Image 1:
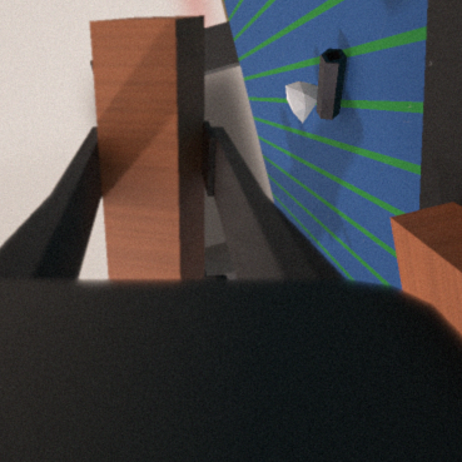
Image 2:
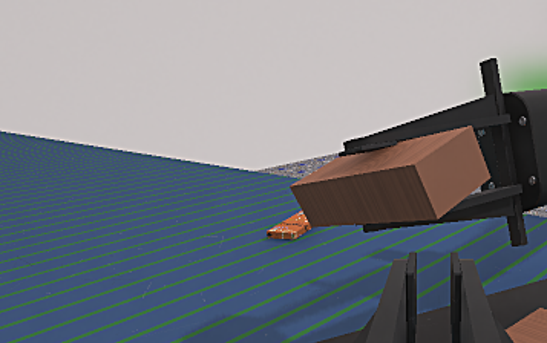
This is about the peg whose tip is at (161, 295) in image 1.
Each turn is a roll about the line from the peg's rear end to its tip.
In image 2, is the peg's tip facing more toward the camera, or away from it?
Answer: toward
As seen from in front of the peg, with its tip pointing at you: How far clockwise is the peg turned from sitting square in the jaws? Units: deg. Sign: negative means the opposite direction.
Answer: -17
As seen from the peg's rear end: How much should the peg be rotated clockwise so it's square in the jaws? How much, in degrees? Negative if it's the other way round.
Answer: -17
